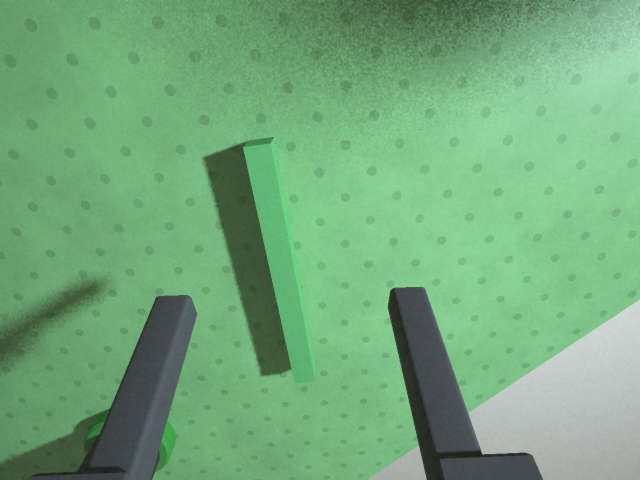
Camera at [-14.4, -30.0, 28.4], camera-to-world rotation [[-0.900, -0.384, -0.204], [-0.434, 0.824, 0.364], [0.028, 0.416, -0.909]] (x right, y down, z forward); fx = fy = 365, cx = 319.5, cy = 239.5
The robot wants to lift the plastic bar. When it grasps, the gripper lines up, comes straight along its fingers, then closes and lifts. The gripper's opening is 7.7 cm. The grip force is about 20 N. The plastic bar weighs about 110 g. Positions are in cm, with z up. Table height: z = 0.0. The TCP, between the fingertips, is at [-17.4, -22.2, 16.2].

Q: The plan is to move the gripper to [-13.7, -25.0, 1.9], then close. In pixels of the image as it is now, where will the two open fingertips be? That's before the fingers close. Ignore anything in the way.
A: [214, 139] and [323, 136]

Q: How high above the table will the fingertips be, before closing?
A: 1.9 cm

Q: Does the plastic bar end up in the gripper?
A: Yes
